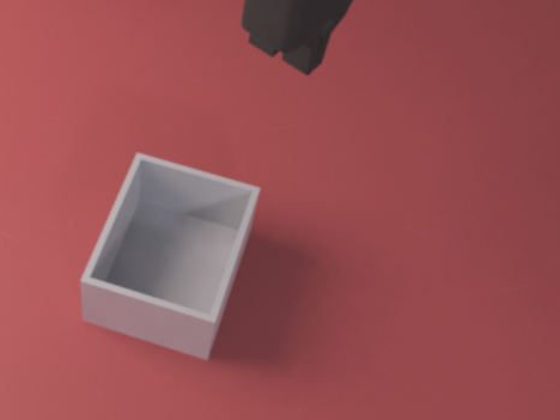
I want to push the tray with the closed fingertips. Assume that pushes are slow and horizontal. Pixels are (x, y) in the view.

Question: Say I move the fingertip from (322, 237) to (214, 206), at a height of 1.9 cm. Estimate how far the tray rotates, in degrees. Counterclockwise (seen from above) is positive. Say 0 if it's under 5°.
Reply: 27
